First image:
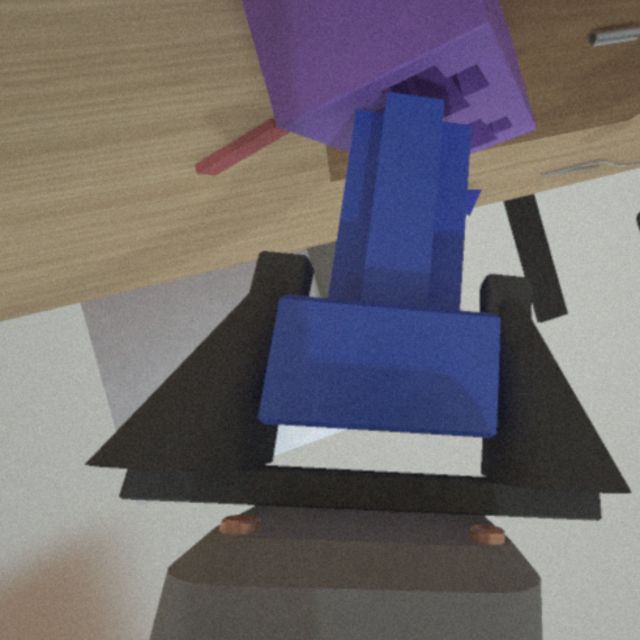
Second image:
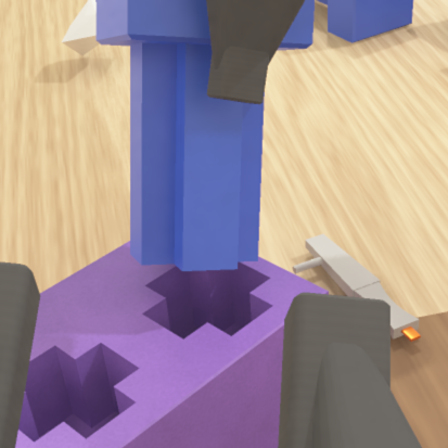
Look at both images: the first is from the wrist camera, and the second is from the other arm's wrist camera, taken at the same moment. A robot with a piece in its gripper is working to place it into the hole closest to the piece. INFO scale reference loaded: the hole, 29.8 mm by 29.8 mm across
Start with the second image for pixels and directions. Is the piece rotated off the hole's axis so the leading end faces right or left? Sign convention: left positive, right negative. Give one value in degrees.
7.2
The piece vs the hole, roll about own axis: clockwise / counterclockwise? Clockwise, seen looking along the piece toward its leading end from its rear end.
clockwise
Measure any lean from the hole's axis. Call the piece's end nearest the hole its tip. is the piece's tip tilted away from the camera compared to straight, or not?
no
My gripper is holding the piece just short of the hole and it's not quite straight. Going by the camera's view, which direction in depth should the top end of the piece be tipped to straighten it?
Toward the camera
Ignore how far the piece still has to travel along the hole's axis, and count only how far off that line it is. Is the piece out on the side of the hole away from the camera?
Yes
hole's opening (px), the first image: (430, 99)
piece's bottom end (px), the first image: (413, 132)
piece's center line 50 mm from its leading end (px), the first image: (393, 323)
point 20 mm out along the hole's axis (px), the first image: (451, 173)
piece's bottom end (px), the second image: (193, 257)
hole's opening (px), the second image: (207, 295)
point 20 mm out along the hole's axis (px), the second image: (200, 226)
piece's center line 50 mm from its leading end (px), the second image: (197, 42)
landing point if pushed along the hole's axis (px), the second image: (196, 281)
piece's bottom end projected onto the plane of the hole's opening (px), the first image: (406, 106)
